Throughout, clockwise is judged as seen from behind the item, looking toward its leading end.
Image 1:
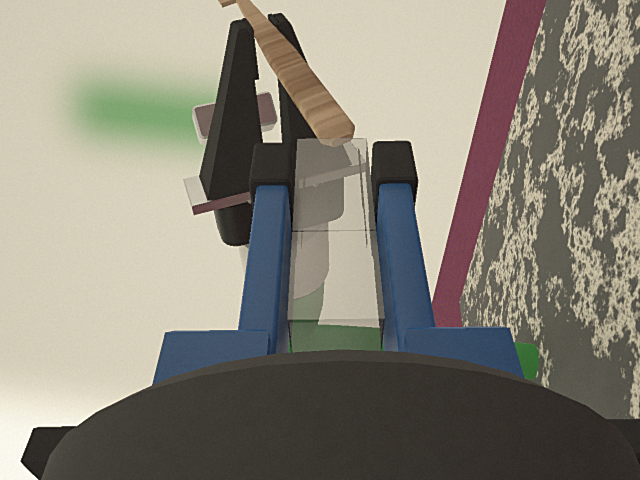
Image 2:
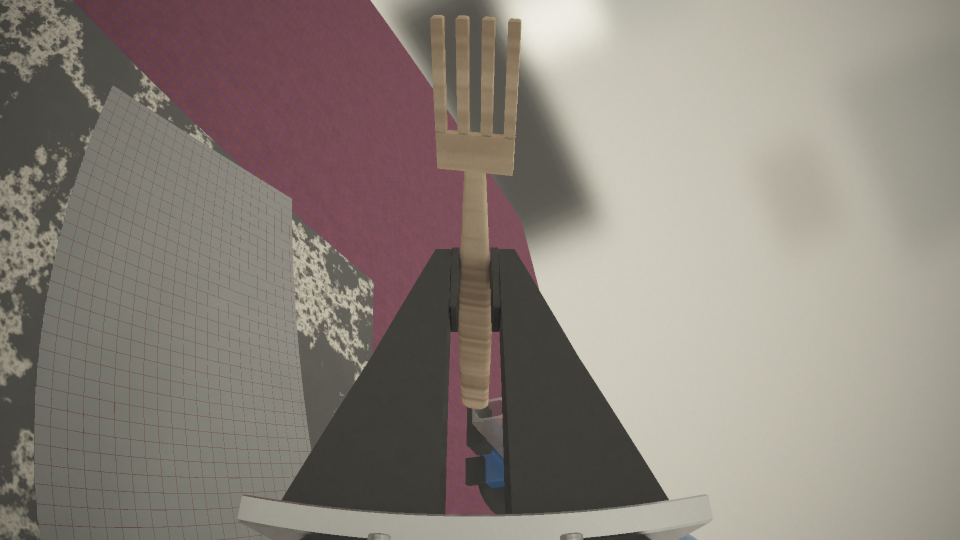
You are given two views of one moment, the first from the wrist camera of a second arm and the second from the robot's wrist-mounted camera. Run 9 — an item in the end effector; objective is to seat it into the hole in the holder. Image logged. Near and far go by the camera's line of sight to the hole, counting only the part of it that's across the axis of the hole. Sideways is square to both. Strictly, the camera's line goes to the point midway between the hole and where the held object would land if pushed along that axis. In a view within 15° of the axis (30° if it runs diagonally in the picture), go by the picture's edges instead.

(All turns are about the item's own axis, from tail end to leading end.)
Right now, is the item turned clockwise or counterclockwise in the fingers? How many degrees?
clockwise, 10°
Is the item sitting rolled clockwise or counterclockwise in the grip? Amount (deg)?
clockwise, 10°
